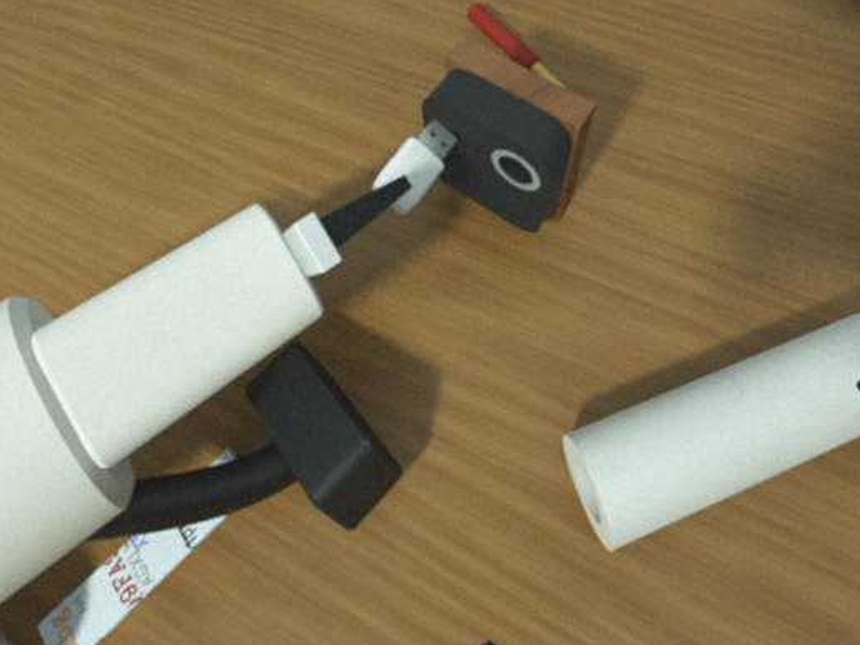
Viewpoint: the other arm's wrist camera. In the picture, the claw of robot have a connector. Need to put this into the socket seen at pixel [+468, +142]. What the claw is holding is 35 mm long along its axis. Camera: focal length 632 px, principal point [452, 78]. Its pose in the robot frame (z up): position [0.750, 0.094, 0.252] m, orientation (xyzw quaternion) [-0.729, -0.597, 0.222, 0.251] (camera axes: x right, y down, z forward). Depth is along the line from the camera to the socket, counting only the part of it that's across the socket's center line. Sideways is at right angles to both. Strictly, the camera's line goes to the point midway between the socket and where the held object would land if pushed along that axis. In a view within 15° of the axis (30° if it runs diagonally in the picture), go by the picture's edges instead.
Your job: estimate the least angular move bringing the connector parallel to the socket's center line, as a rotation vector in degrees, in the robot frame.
[0, 0, -2]
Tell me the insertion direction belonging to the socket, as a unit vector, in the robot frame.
[-0.69, 0.73, 0.00]
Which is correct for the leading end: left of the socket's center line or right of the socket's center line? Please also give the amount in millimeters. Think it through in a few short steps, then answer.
Leading end at [444, 130], socket at [468, 142]
Gap along the axis ≈ 0.4 mm
Pushed straight in, it lands at [444, 129]
Its miss has a component of 26.2 px left
Scale that way ≈ 2.66 px/mm
Offset = 26.2 / 2.66 = 9.8 mm
=> Left, 9.8 mm
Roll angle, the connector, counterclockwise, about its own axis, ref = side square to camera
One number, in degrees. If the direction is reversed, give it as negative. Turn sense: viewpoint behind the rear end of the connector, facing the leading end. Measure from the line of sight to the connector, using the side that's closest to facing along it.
-7
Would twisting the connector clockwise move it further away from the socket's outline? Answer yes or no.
Yes
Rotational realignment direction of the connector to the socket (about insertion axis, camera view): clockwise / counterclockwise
counterclockwise
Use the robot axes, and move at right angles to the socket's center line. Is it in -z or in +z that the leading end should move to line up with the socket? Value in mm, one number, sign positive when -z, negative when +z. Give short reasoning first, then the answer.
Move right ≈ 9.9 mm, along [0.67, 0.64, -0.37]
Move away from the camera ≈ -4.3 mm, along [-0.27, -0.26, -0.93]
z: 9.9 × -0.37 + -4.3 × -0.93 = 0.3 mm
=> -0.3
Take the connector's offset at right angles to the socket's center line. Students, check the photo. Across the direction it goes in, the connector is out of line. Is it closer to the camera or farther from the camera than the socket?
Farther
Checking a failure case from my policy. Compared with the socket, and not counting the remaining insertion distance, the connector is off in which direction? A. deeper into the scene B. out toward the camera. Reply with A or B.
A
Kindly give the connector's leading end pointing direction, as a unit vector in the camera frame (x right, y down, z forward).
[0.55, -0.66, 0.52]
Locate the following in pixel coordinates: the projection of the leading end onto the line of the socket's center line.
[467, 143]
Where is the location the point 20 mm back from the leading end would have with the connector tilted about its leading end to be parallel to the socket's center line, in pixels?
[411, 167]
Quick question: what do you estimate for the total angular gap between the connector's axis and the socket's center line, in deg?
2 degrees
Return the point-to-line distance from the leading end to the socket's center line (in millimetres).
10.8 mm
